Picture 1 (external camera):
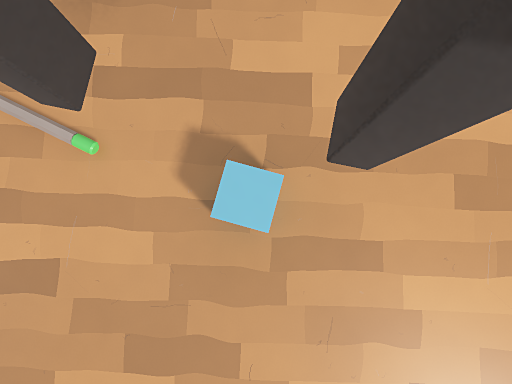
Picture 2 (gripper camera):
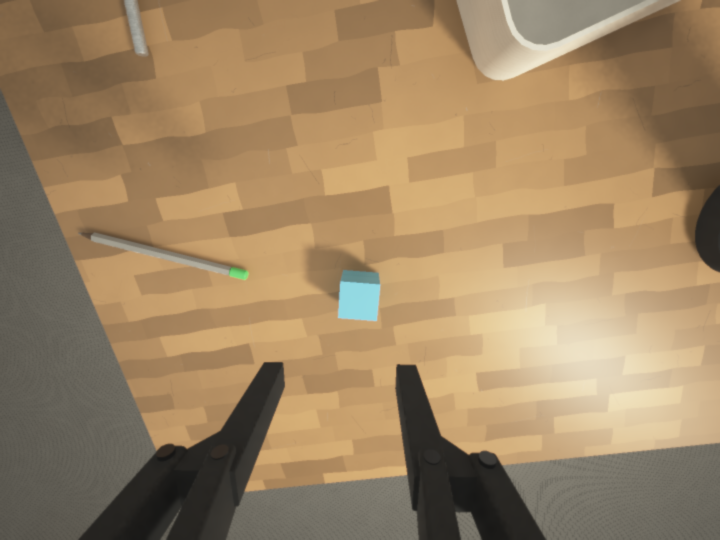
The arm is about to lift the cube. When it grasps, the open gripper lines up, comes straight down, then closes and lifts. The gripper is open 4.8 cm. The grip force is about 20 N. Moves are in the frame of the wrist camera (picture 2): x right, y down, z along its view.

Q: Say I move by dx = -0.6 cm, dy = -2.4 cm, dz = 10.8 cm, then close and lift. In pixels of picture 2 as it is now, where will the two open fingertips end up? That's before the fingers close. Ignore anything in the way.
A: (310, 296) and (372, 297)

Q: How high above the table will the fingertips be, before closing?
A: 1.9 cm

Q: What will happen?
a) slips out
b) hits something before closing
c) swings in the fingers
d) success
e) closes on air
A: b

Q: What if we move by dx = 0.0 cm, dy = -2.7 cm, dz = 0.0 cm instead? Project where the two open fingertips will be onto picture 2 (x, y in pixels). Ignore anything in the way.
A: (284, 313) and (395, 315)

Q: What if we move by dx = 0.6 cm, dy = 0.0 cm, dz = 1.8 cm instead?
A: (304, 362) and (402, 364)

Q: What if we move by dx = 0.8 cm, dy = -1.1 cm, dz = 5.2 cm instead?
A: (318, 327) and (399, 328)

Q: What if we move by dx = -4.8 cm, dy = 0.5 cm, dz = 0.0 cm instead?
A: (173, 386) and (284, 388)

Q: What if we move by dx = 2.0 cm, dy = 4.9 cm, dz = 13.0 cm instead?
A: (345, 380) and (401, 381)

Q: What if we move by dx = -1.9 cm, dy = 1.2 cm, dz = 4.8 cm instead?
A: (272, 369) and (354, 370)

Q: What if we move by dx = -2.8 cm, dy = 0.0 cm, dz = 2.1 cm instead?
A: (238, 360) and (334, 362)

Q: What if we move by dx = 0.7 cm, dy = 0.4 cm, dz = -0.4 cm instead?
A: (298, 386) and (414, 388)
